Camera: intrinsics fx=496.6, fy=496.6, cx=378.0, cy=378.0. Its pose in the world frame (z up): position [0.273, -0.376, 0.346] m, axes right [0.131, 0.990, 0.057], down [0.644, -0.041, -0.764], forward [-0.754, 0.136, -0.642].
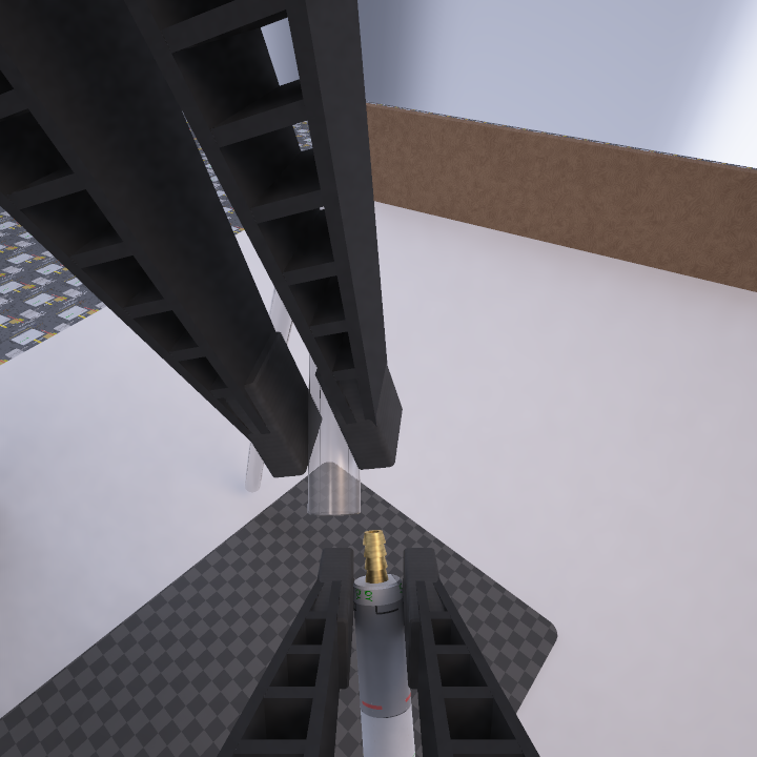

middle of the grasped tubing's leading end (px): [334, 513]
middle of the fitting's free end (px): [373, 531]
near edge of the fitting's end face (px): [373, 533]
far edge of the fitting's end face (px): [373, 530]
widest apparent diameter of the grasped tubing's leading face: 53 px
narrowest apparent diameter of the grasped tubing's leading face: 4 px
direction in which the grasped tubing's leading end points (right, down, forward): [0.02, 0.98, -0.18]
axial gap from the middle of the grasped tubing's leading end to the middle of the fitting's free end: 10 mm
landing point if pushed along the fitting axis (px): [336, 555]
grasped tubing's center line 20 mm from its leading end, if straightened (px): [329, 430]

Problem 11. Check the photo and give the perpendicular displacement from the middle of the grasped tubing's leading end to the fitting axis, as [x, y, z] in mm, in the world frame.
[-17.3, 11.9, -18.6]

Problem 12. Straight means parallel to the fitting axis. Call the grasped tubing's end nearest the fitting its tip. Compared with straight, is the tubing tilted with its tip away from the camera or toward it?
It's tilted with its tip toward the camera.

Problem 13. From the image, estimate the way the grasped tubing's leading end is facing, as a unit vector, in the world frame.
[0.77, -0.05, -0.63]

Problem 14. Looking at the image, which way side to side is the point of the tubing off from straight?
Left

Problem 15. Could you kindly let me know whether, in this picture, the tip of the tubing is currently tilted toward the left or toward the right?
The tip is tilted toward the left.

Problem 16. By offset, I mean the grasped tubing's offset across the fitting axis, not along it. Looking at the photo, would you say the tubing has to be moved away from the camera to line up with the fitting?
Yes

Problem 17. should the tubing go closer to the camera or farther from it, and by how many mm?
farther from the camera, 26 mm

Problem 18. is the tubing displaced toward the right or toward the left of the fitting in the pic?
toward the left

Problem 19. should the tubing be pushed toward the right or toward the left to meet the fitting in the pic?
toward the right

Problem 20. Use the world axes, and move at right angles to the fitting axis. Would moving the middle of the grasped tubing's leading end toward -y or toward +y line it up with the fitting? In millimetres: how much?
+y, 12 mm
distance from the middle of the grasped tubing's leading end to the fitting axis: 28 mm
